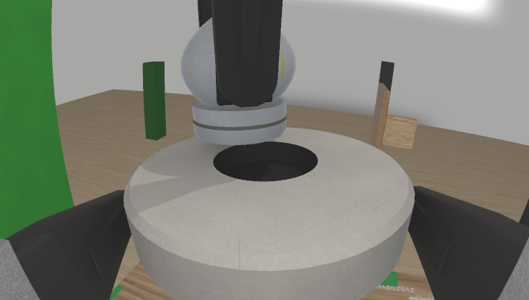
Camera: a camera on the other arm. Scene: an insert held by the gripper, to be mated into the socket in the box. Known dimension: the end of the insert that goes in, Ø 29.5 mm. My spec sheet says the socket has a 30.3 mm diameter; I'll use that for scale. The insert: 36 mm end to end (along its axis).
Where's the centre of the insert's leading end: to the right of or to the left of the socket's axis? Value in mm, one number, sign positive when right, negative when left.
-7
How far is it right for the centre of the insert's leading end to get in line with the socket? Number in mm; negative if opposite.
7
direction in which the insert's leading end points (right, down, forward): [0.00, 0.93, 0.36]
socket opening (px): (265, 158)
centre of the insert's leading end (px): (240, 130)
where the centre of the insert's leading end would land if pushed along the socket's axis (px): (240, 145)
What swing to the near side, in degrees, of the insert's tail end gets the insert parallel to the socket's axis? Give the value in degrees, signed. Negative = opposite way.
0
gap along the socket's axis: 5 mm
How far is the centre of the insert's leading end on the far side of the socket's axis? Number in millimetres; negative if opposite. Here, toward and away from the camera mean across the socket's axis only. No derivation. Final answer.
12
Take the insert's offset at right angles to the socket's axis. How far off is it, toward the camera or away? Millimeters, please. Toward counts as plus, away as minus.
-12 mm
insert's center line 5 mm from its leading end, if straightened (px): (239, 115)
